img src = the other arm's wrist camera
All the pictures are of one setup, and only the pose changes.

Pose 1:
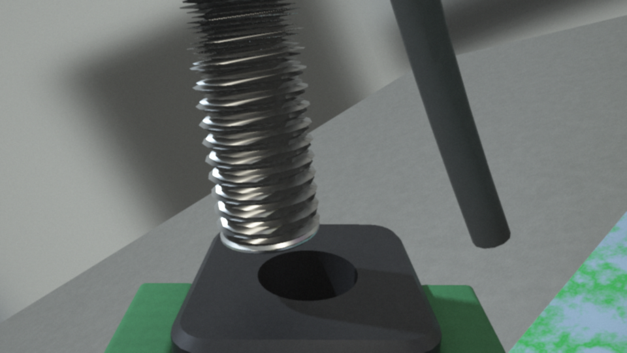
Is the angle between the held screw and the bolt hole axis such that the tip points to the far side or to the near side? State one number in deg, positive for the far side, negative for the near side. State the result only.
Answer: 1
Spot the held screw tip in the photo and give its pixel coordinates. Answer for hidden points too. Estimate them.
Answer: (270,231)
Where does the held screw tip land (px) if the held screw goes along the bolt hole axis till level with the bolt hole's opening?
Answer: (271,282)

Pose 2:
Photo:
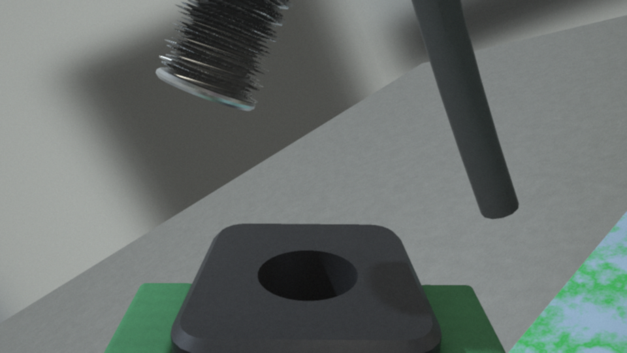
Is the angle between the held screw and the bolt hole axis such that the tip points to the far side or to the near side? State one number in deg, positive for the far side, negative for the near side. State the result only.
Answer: -3
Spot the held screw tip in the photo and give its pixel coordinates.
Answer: (205,93)
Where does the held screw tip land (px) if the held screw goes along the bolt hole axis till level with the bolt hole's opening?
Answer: (215,266)

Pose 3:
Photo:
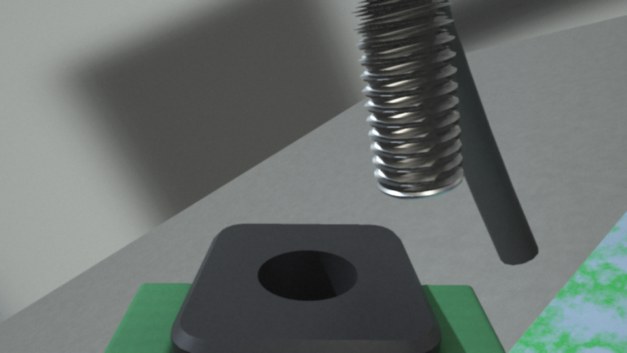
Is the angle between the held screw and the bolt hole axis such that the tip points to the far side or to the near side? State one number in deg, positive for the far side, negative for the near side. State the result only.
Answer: 6
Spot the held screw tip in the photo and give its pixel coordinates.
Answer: (418,182)
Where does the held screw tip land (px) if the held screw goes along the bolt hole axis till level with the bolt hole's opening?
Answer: (413,247)

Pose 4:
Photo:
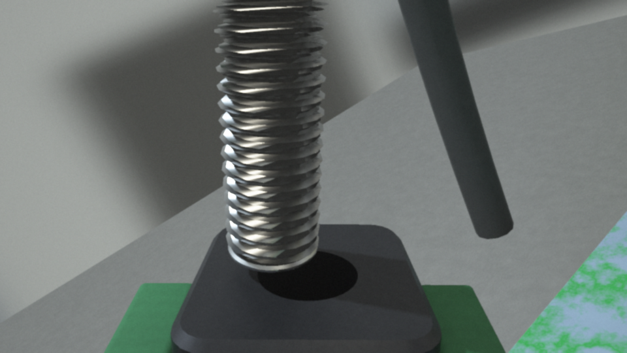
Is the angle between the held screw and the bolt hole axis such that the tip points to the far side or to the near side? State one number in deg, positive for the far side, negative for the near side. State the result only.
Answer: 7
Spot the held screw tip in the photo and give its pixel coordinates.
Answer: (273,247)
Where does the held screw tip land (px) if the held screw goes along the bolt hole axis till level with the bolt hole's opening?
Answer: (273,263)

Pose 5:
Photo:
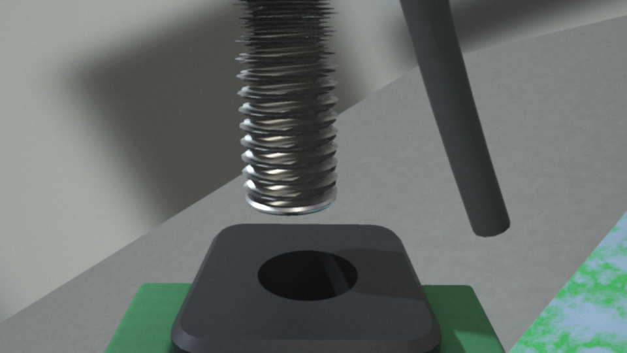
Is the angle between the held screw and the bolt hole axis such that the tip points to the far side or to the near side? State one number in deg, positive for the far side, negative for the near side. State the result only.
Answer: 1
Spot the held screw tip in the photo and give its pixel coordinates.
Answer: (291,199)
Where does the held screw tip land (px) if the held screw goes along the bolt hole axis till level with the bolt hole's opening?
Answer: (291,261)

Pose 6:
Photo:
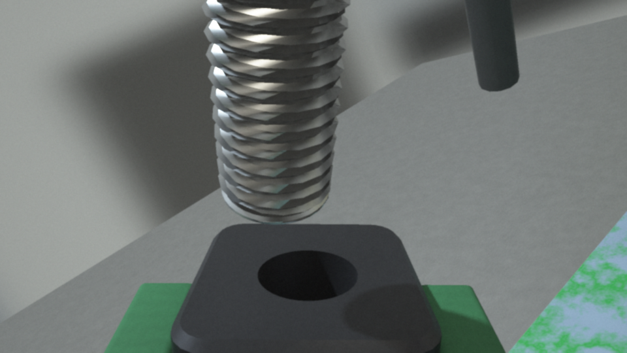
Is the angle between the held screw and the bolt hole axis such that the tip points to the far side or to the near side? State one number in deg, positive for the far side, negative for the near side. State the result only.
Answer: 21
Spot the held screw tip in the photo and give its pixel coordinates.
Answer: (276,189)
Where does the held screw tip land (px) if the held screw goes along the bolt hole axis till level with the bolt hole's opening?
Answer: (277,293)

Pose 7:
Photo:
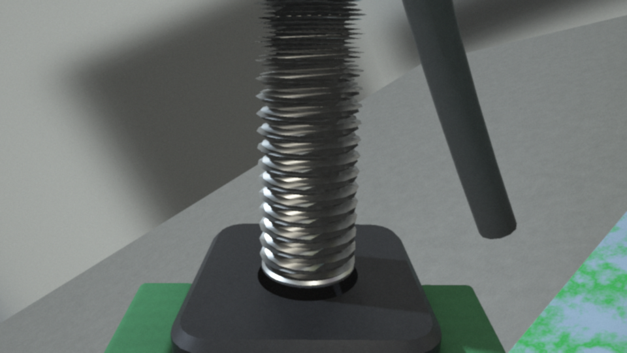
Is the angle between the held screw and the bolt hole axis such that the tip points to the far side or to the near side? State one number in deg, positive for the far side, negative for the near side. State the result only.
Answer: 0
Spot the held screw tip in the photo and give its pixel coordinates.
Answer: (307,265)
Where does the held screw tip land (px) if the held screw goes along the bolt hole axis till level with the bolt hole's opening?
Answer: (307,272)

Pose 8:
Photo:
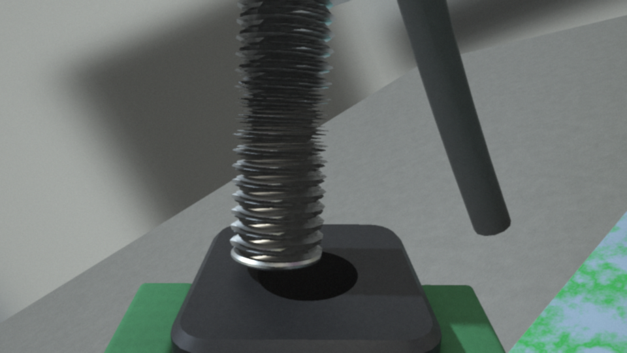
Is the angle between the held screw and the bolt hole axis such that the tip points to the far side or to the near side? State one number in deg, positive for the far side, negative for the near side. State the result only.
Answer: -10
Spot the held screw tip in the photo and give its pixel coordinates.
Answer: (276,256)
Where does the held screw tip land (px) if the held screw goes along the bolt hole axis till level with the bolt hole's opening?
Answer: (276,266)
